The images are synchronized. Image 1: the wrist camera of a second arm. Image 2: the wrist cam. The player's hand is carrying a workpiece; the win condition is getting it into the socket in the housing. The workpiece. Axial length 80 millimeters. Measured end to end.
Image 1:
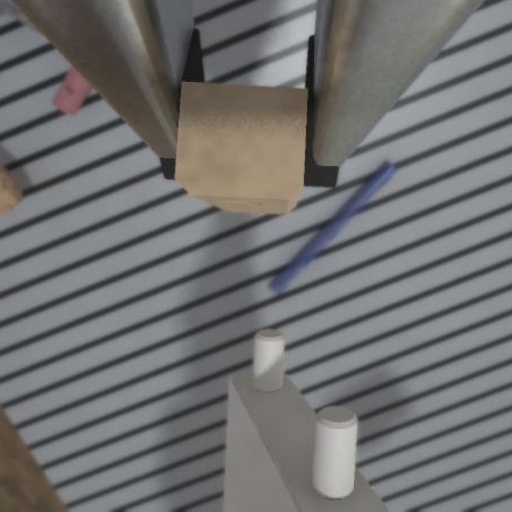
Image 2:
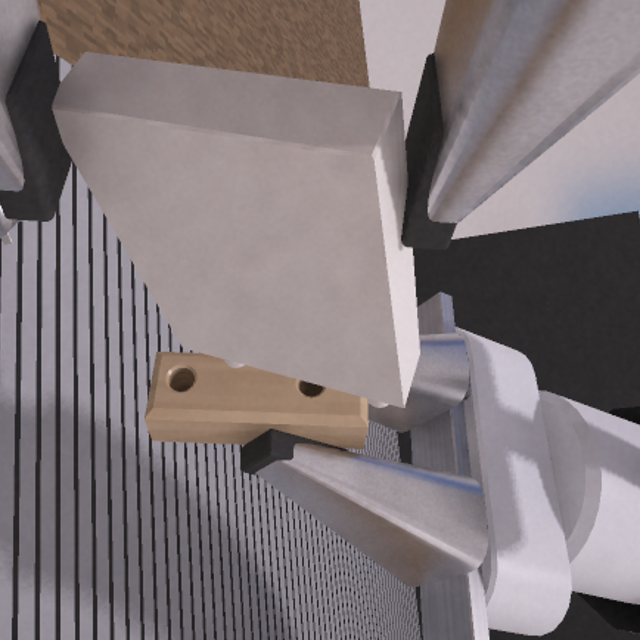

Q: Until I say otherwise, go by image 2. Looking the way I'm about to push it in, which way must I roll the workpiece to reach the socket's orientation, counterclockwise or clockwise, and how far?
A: Counterclockwise, 18°.
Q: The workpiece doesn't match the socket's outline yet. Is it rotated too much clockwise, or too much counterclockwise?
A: It's rotated too much clockwise.
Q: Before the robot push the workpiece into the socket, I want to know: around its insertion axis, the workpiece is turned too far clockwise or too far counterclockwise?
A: Too far clockwise
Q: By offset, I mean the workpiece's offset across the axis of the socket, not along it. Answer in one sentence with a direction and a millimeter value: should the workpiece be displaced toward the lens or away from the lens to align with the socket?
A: It should be displaced 12.4 mm away from the lens.
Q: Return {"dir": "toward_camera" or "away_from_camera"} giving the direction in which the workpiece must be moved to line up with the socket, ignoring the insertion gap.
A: {"dir": "away_from_camera"}
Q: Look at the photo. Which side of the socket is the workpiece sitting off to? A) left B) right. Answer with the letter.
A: B
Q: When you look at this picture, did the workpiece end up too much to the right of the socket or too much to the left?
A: right
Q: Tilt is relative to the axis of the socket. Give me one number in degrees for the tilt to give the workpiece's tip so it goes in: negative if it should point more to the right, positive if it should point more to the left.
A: +10°
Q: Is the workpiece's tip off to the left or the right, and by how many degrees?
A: The right, 10°
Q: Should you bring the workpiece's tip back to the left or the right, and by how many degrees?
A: The left, 10°
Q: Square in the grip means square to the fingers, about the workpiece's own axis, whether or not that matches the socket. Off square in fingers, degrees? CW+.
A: +18°
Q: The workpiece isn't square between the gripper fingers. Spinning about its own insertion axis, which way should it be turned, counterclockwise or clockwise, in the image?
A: counterclockwise
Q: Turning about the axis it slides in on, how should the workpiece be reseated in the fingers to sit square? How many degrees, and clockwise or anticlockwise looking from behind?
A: 18 degrees anticlockwise
